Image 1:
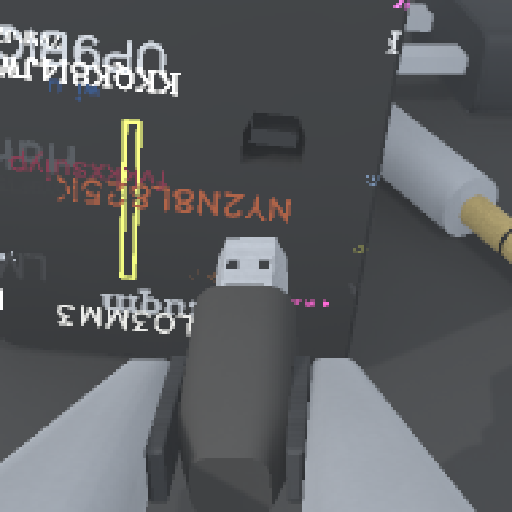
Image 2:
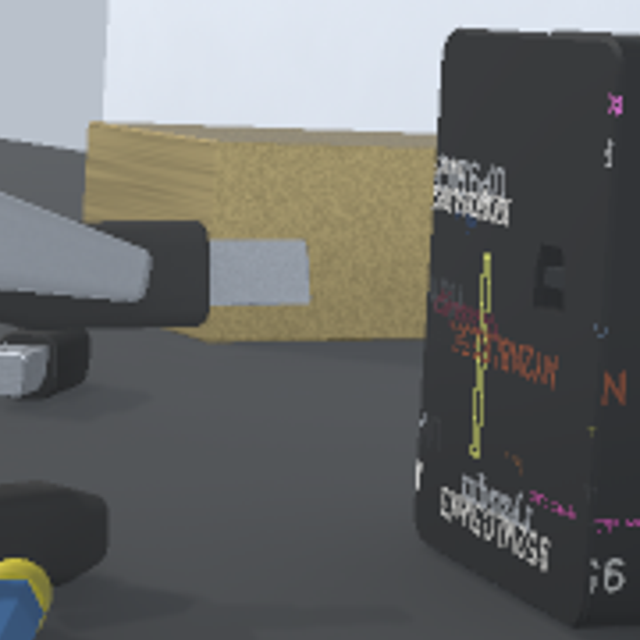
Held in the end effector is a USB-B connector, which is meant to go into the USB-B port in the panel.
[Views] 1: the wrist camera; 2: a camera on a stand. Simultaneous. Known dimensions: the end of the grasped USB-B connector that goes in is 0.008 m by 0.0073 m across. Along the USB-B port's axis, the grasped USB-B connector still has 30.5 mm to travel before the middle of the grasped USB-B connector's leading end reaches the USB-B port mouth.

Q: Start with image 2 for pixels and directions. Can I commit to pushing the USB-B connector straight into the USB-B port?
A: Not yet. Tilt the USB-B connector's rear end 2 degrees up in the image and 2 degrees closer to the camera, pivoting on its leading end. Twist it 8 degrees clockwise, as seen from its rear end. Move the USB-B connector 2.2 mm closer to the camera. Then guide it straight in.
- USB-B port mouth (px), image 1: [273, 140]
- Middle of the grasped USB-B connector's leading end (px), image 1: [253, 262]
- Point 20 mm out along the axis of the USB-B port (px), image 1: [272, 217]
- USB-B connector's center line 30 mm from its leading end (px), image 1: [235, 437]
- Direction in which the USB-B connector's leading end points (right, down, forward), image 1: [0.00, -0.66, 0.75]
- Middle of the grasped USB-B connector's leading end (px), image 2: [300, 272]
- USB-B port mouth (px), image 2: [549, 278]
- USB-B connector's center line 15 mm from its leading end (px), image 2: [173, 274]
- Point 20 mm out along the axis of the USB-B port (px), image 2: [392, 275]
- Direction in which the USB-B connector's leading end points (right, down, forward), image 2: [0.94, 0.00, 0.34]
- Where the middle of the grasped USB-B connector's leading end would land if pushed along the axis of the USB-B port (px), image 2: [541, 277]
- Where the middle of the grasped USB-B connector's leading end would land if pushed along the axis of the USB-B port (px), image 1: [257, 139]
